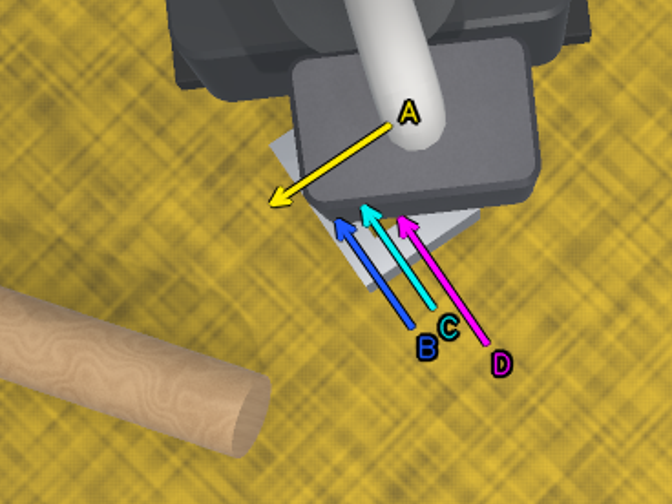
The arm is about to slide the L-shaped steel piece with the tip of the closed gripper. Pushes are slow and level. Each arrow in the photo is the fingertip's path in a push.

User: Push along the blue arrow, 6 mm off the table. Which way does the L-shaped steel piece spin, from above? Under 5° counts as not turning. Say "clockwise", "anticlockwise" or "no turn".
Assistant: clockwise
